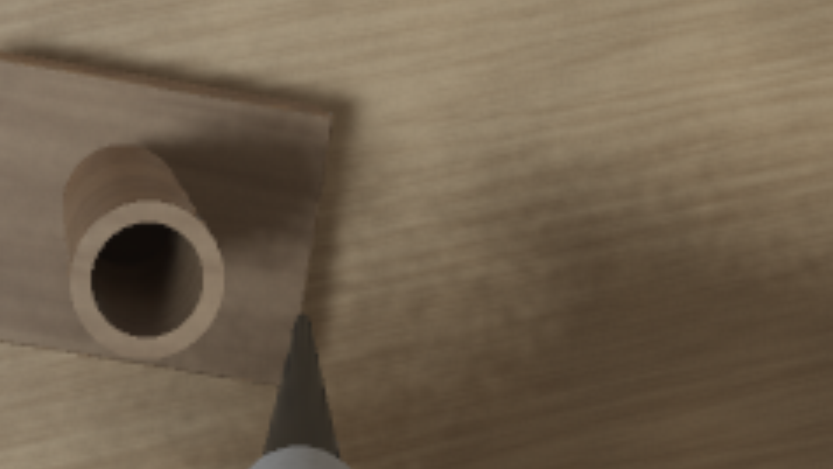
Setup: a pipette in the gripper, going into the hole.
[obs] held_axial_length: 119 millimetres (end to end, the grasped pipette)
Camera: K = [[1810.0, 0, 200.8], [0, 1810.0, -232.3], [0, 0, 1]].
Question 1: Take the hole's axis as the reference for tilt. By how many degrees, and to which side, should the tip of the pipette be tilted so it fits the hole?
9° to the left
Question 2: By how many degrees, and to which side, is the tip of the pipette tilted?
9° to the right
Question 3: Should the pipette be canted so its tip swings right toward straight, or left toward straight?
Left
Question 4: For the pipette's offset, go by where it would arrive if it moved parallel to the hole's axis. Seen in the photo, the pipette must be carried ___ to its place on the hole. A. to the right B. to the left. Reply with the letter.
B
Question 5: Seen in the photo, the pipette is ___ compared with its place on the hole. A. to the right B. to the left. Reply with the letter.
A
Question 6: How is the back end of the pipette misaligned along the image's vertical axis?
Tilted down
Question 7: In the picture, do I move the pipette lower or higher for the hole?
Move it higher in the picture.
